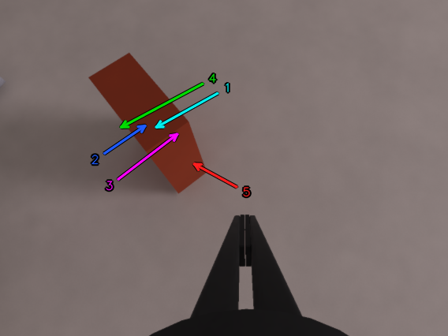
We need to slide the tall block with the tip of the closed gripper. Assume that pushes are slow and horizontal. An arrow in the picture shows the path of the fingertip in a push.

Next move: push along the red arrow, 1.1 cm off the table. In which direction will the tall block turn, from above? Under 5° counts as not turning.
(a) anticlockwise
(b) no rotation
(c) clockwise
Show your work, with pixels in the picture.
The push goes from (236, 186) to (194, 164).
In the picture, it goes mostly left.
The center of mass is at (157, 132). Projected to the push's height, it's at (167, 150).
The push's line passes through the center of mass.
Pushing left, through the center of mass, slides it with almost no turn.
Answer: b
